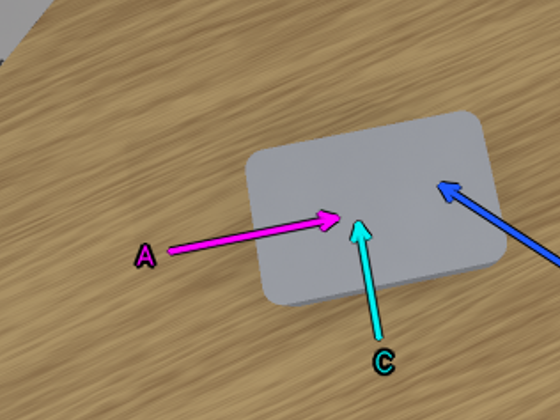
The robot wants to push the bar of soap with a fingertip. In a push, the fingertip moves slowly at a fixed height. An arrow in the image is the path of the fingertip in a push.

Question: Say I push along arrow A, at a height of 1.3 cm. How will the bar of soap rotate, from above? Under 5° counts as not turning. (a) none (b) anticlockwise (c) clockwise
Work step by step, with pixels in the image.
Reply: The push goes from (170, 251) to (335, 218).
In the image, it goes mostly right.
The center of mass is at (377, 210).
The push's line passes through the center of mass.
Pushing right, through the center of mass, slides it with almost no turn.
Answer: a
